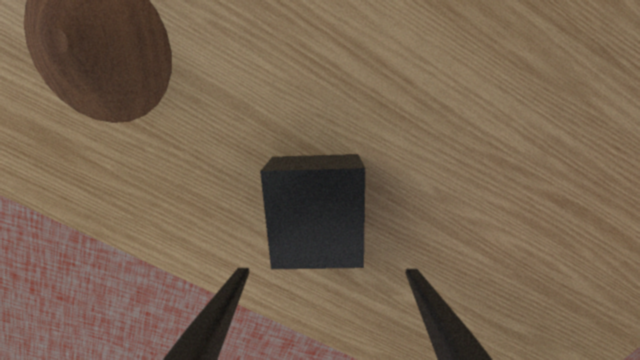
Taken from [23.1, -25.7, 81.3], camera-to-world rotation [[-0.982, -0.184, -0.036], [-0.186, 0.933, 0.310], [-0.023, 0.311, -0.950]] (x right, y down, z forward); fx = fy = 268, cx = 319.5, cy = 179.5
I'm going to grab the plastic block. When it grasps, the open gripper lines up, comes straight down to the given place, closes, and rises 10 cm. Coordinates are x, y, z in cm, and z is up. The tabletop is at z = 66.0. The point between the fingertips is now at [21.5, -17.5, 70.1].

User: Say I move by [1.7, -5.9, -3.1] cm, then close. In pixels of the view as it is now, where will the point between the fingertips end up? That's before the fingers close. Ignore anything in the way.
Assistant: [316, 137]

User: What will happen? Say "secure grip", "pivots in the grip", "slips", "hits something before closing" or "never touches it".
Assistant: never touches it
